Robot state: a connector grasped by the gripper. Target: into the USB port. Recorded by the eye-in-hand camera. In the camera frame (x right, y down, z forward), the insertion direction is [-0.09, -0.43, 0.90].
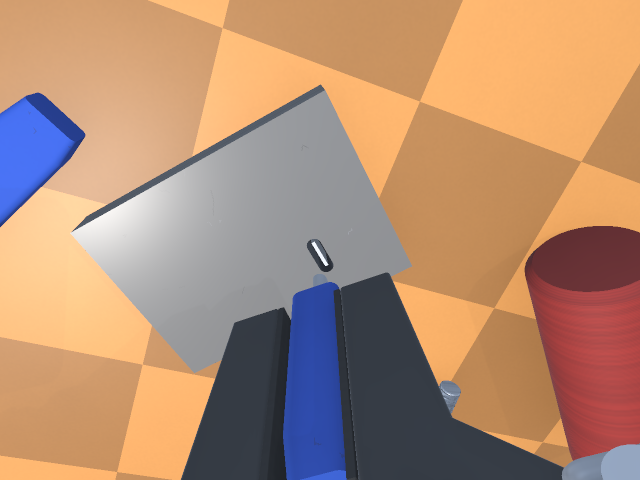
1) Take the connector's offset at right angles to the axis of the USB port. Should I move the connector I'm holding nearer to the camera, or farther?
I should move it farther.
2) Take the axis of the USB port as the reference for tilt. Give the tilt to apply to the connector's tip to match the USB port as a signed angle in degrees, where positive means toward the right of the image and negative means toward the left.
-5°
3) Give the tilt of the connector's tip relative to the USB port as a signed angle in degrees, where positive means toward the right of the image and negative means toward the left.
+5°
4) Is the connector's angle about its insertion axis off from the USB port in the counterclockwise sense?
No.
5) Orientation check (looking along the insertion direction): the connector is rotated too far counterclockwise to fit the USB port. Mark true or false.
False
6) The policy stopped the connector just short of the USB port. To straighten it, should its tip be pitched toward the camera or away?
Its tip should be pitched away from the camera.
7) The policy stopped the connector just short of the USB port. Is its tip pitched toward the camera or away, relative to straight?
Its tip is pitched toward the camera.
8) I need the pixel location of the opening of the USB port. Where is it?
(320, 255)
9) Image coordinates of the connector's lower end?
(325, 291)
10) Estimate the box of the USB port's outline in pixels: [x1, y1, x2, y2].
[306, 239, 333, 271]
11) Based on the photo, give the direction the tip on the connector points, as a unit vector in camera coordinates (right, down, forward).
[-0.01, -0.47, 0.88]
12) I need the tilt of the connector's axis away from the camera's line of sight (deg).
35°
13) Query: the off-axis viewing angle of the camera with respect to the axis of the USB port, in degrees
28°
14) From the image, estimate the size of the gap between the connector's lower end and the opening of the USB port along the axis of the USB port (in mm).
16.9 mm
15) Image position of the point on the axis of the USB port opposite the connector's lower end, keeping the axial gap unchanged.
(328, 297)
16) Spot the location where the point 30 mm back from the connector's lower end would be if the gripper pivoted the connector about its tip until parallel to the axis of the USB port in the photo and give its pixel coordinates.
(350, 421)
